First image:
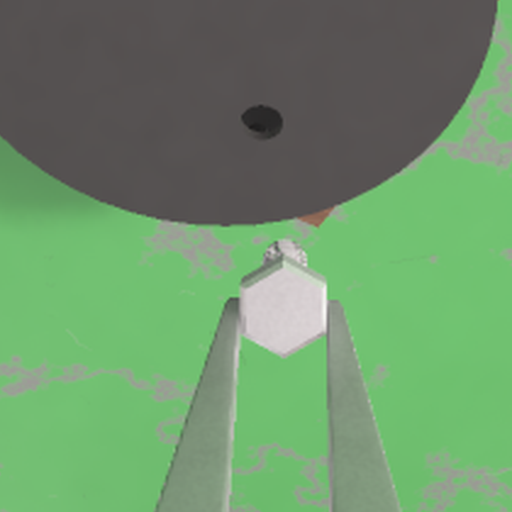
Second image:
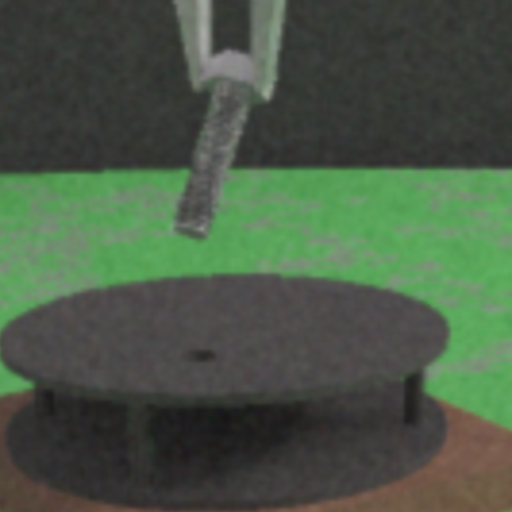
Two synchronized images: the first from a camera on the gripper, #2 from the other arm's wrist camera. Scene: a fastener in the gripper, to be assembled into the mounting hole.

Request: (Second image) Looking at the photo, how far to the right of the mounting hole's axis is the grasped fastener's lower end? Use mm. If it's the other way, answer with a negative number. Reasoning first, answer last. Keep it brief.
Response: Tip at (189, 232), mounting hole at (199, 355)
Gap along the axis ≈ 28.7 mm
Pushed straight in, it lands at (194, 370)
Its miss has a component of 4.7 px to the left
Scale that way ≈ 4.82 px/mm
Offset = 4.7 / 4.82 = 1.0 mm
Answer: -1.0
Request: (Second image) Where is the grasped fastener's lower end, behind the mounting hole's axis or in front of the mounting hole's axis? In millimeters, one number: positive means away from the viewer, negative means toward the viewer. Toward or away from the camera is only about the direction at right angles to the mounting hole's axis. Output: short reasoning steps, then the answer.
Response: The second image: tip at (189, 232), mounting hole at (199, 355)
The first image: tip at (284, 260), mounting hole at (261, 122)
Let g be the gap along the axis, d the offset away from the second image's camera, and s the offset to the right in the second image
s ≈ -1.0 mm
In the second image it looks 24.6 mm out along the axis: 0.96 g + 0.28 d = 24.6
In the first image it looks 24.4 mm out along the axis: 0.6 g - 0.64 d - 0.48 s = 24.4
Solving: g = 28.7 mm, d = -10.5 mm
Answer: -10.5
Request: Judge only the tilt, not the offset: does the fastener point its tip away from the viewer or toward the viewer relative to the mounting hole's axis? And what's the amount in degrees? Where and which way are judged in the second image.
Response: Toward, 29°
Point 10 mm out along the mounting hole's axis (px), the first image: (259, 154)
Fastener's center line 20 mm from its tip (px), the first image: (284, 284)
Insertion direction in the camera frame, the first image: [0.03, -0.64, 0.77]
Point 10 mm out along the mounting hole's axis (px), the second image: (197, 310)
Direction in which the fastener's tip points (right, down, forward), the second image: [-0.28, 0.95, -0.10]
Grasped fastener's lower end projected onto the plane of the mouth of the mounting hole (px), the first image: (287, 160)
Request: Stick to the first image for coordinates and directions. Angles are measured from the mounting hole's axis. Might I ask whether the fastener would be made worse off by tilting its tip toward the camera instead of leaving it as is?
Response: No
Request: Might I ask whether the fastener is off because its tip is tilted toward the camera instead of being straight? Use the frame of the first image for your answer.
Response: No
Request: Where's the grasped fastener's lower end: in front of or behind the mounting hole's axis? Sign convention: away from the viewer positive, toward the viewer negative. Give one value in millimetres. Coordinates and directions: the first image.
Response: 9.1
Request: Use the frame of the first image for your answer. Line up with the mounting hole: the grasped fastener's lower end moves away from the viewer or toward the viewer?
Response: Toward
